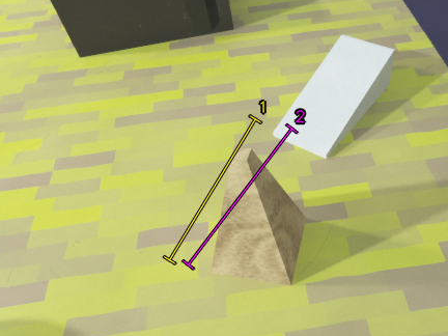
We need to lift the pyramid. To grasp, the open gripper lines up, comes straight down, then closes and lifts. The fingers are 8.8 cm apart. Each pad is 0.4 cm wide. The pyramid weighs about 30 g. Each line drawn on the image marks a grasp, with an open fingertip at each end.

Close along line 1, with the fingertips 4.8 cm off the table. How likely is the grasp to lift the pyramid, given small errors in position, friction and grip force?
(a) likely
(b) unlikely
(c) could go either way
b
